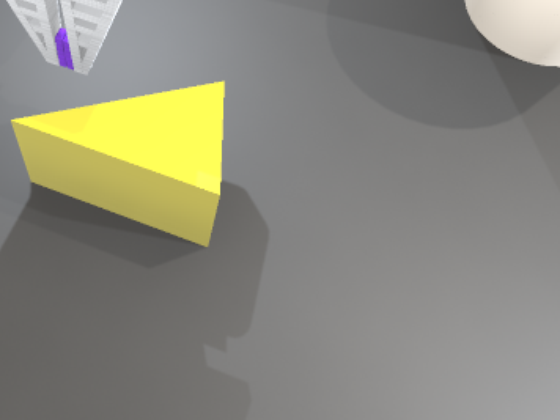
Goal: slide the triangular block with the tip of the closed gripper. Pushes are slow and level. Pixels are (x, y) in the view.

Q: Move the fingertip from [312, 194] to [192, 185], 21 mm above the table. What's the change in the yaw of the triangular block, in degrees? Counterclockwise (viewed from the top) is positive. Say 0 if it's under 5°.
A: -16
